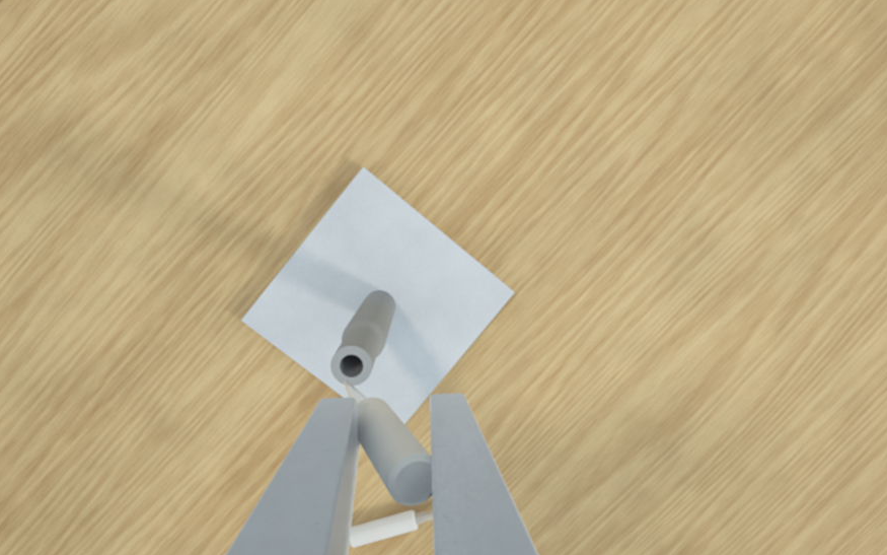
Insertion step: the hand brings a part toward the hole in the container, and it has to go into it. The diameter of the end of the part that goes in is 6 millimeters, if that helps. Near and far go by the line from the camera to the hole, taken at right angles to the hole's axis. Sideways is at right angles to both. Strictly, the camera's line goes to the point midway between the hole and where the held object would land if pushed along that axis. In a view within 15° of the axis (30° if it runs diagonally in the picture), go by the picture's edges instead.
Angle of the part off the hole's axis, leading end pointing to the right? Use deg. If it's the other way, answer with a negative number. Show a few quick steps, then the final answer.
Leading end at (345, 382)
50 mm back along its center line: (395, 452)
If it were straight, that would be at (312, 454)
The difference has a component of 74.7 px to the right
At about 4.99 px/mm, that's 74.7 / 4.99 = 15.0 mm
Its tail end leans asin(15.0 / 50) = 17° that way, so its leading end points to the left
Answer: -17

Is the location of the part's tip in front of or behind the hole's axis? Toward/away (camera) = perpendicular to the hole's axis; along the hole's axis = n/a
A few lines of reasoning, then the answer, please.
Leading end at (345, 382), hole at (351, 366)
Gap along the axis ≈ 13.6 mm
Pushed straight in, it lands at (351, 369)
Its miss has a component of 3.4 px away from the viewer
Scale that way ≈ 3.24 px/mm
Offset = 3.4 / 3.24 = 1.0 mm
Answer: behind

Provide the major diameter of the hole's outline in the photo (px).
24

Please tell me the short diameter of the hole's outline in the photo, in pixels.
23

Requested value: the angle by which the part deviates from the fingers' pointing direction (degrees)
26

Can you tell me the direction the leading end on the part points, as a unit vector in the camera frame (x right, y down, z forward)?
[-0.39, -0.16, 0.91]

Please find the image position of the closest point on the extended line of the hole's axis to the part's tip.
(345, 378)
